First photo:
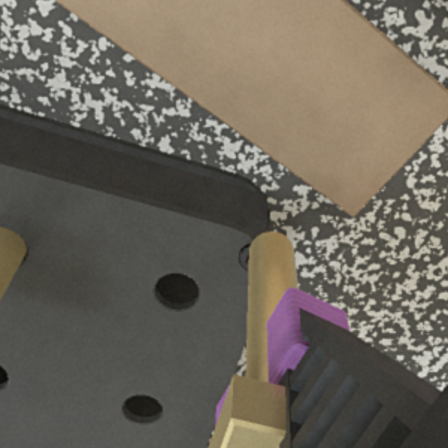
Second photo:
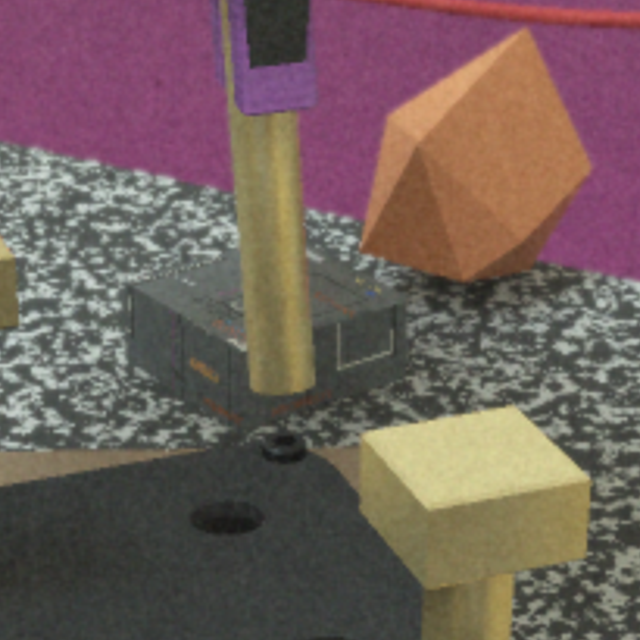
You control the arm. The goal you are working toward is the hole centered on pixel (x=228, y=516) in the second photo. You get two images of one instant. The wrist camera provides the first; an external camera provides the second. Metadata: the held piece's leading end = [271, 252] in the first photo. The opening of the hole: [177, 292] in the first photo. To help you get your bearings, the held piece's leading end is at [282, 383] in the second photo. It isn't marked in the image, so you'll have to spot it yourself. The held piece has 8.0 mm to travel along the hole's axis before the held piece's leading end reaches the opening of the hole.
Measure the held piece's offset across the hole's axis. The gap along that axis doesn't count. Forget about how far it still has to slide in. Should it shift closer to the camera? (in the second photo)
Yes
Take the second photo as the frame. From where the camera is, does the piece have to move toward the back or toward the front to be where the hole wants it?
front
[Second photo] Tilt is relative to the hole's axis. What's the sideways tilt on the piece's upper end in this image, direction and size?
Left, 4°
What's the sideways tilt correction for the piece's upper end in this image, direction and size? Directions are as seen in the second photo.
Right, 4°
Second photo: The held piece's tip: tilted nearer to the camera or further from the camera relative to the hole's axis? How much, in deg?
Nearer, 7°
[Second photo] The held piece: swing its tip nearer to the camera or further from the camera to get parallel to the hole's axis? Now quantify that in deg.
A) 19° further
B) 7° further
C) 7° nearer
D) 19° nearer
B
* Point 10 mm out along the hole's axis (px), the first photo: [172, 317]
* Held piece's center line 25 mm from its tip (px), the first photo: [274, 307]
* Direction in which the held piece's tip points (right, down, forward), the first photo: [-0.05, -0.45, 0.89]
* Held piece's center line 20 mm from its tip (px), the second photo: [273, 253]
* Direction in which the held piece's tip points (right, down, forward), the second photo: [0.10, 0.90, 0.43]
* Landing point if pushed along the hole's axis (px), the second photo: [282, 431]
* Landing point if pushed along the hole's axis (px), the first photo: [271, 234]
